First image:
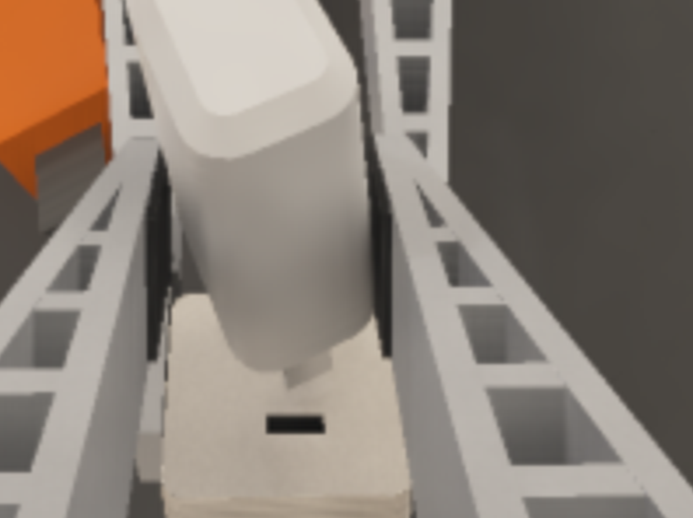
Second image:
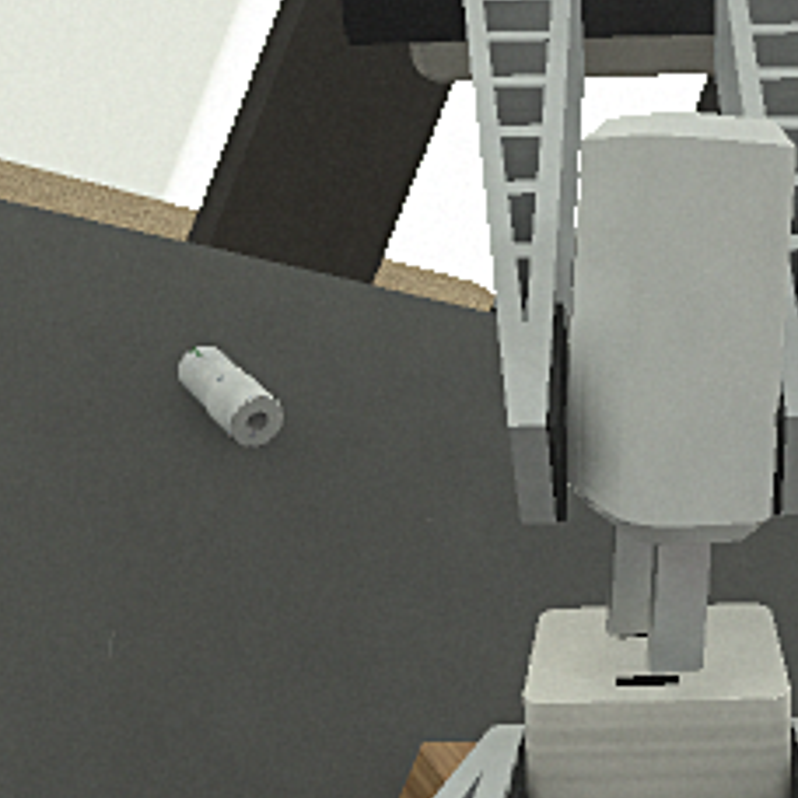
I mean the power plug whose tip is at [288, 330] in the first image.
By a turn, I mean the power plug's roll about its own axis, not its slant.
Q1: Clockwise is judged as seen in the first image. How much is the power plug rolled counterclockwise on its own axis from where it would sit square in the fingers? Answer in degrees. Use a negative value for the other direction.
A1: 22
